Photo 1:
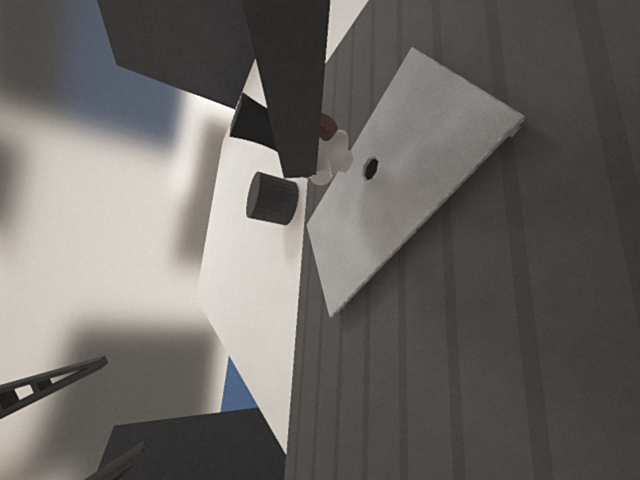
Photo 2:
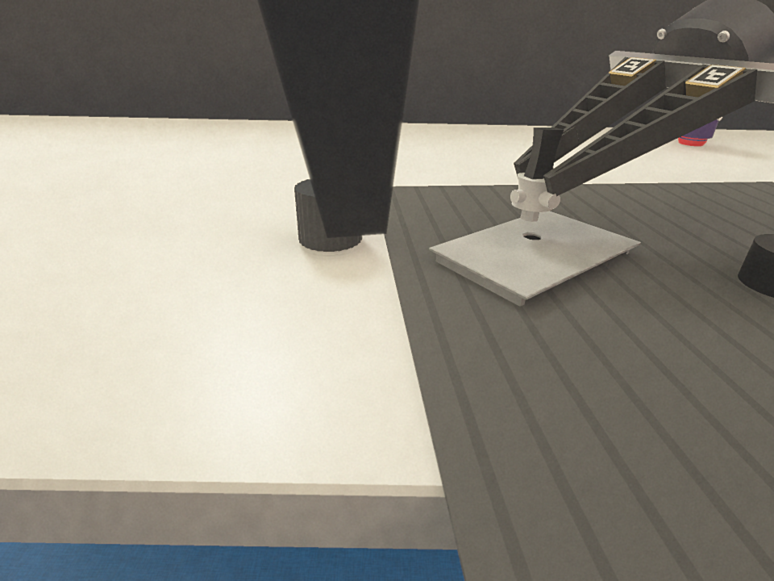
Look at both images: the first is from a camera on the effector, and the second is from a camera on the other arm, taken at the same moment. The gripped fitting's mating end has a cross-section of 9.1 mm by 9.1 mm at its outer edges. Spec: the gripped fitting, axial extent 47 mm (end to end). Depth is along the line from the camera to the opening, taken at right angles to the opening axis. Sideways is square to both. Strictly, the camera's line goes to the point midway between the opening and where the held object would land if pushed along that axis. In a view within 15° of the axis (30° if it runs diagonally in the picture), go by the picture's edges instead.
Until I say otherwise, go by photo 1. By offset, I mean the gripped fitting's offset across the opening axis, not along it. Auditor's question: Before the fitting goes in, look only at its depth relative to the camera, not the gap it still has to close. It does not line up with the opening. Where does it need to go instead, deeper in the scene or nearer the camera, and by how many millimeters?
Nearer the camera, 3 mm
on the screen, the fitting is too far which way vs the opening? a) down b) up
a
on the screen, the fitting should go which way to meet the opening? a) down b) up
b
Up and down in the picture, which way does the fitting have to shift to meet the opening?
Up
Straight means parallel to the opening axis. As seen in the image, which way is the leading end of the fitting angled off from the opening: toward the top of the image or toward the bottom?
bottom
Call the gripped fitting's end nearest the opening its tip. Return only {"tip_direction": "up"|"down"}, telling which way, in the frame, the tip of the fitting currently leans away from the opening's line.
{"tip_direction": "down"}
